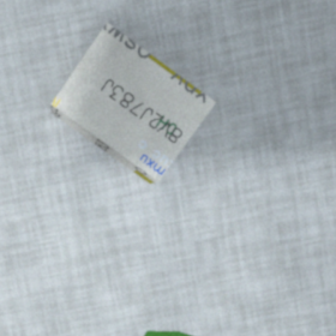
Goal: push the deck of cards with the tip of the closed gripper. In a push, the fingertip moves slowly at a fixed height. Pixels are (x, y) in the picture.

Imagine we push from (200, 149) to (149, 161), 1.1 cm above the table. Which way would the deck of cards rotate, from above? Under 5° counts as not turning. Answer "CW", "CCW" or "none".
CW
